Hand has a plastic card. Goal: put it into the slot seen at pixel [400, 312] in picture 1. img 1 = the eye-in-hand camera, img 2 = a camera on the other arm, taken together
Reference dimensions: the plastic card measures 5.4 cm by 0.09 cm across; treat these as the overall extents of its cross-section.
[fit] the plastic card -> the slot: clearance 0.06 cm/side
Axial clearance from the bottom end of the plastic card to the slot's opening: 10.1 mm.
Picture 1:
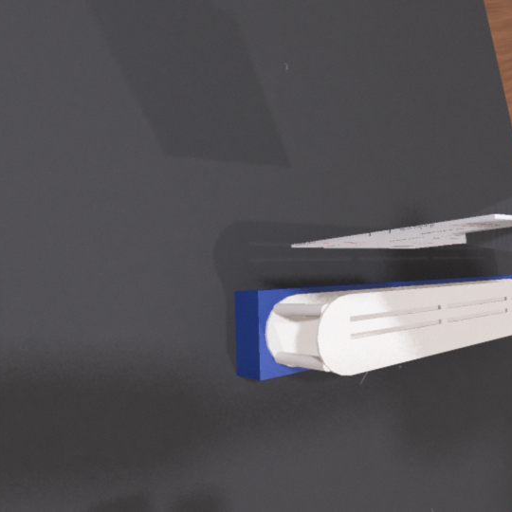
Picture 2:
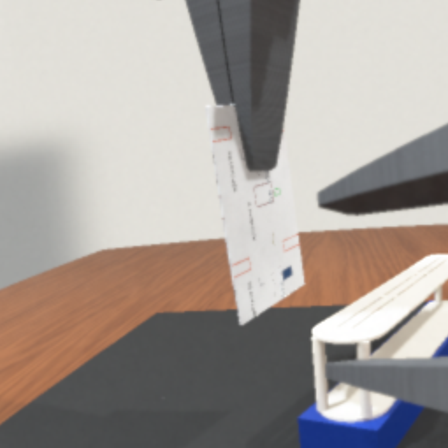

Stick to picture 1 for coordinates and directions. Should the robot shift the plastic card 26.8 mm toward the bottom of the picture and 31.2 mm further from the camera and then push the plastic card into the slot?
No. Tilt the plastic card's rear end 5.2° further from the camera, pivoting on its leading end. Then make that move, and slide it straight in.
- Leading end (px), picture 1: [358, 246]
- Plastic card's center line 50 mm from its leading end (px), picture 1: [456, 234]
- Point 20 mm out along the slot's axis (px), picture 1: [435, 313]
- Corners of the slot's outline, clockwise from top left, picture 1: [350, 316], [440, 304], [440, 309], [350, 322]
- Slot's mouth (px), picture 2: [361, 310]
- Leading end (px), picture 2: [275, 303]
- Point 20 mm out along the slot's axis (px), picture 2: [359, 268]
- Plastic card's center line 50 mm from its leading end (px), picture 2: [258, 189]
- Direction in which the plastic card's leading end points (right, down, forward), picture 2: [0.13, 0.94, 0.32]
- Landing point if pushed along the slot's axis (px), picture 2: [277, 325]
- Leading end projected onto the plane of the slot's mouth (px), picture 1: [341, 248]

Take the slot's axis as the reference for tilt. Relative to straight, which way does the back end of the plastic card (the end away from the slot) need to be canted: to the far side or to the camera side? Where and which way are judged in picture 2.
Far side

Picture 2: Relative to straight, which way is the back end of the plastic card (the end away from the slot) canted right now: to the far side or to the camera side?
Camera side
